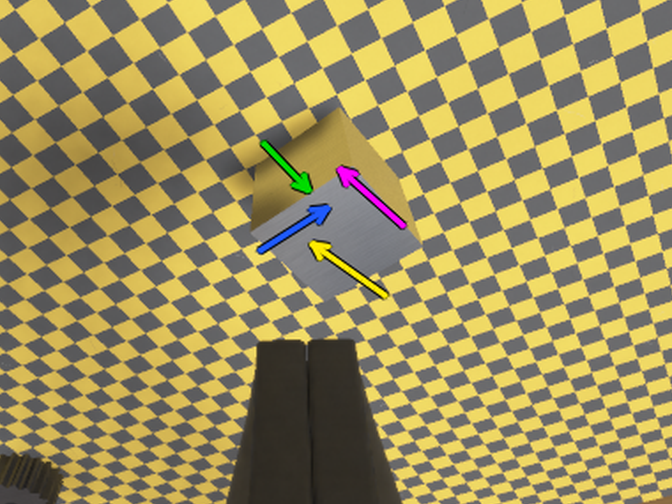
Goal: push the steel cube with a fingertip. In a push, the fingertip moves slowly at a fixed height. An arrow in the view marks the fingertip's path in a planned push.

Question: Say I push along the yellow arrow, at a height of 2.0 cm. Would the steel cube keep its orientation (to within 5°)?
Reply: No.
